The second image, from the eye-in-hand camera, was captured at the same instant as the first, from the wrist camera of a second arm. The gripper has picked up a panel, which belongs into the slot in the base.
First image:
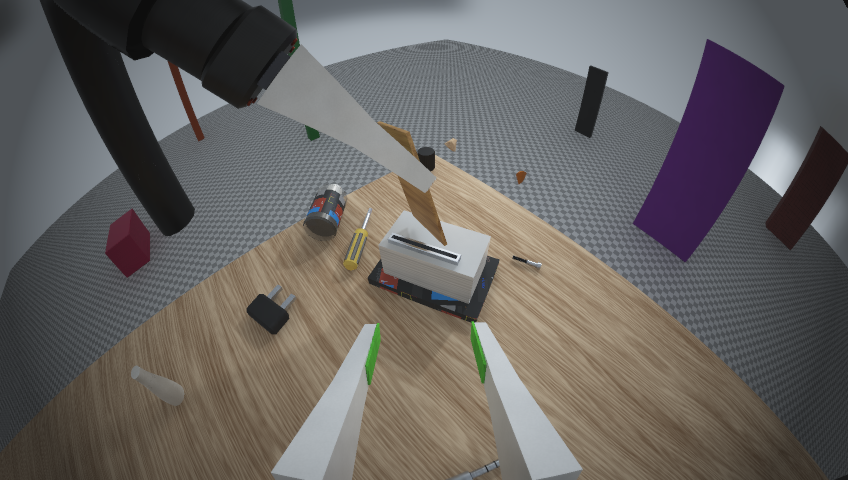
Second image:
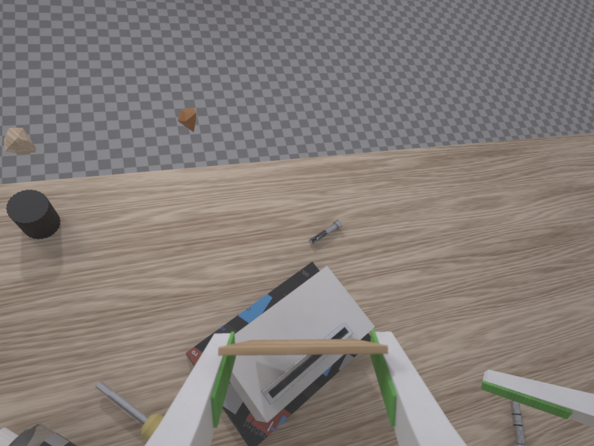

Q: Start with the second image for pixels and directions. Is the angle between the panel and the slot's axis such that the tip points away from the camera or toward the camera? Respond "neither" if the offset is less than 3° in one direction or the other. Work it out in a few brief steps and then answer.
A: Tip at [302, 342]
50 mm back along its center line: [302, 345]
If it were straight, that would be at [330, 326]
The difference has a component of 30.9 px toward the camera
At about 2.07 px/mm, that's 30.9 / 2.07 = 14.9 mm
Its rear end leans asin(14.9 / 50) = 17° that way, so its tip points away from the camera
So: Away
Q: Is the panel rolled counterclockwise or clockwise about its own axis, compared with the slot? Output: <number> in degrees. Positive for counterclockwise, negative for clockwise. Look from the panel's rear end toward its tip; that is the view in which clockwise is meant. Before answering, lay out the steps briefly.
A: Across its tip, its midline runs from [251, 342] to [354, 341]
Matched to the slot, that would run from [261, 375] to [343, 309]
So it's rolled about 37° clockwise
So: -37
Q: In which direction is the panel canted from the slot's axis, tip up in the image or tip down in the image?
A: Up
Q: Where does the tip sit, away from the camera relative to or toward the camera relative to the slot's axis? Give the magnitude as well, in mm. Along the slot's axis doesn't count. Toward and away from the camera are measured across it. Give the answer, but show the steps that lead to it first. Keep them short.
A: The second image: tip at [302, 342], slot at [310, 360]
The first image: tip at [428, 229], slot at [423, 246]
Let g be the gap along the axis, d the offset away from the second image's camera, and s the offset downward in the second image
s ≈ -11.3 mm
In the second image it looks -0.7 mm out along the axis: 0.29 g + 0.95 d + 0.07 s = -0.7
In the first image it looks 14.5 mm out along the axis: 0.66 g - 0.49 d - 0.57 s = 14.5
Solving: g = 10.0 mm, d = -3.0 mm
So: Toward, 3.0 mm
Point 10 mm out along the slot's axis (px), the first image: [423, 238]
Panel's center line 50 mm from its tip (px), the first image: [410, 178]
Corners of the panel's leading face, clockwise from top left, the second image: [251, 339], [354, 338], [354, 344], [250, 345]
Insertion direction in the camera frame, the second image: [-0.24, 0.39, 0.89]
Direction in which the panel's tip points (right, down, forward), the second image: [0.01, 0.24, 0.97]
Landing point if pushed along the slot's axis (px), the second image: [298, 344]
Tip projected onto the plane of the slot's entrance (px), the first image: [429, 237]
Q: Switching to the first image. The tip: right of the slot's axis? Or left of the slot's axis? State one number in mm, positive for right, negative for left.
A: +5.0
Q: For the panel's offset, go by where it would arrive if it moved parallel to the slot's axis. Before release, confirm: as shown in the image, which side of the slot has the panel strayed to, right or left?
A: Right
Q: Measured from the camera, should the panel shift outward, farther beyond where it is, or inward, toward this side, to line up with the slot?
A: Inward
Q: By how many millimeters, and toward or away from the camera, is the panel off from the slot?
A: 10.5 mm away from the camera.
